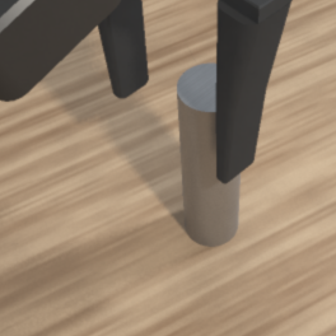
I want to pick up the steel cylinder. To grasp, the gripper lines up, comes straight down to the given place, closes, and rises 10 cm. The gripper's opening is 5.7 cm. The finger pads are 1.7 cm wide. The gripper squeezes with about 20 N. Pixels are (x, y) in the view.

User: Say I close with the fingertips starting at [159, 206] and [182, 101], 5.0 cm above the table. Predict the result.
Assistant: It slips out as the fingers close.
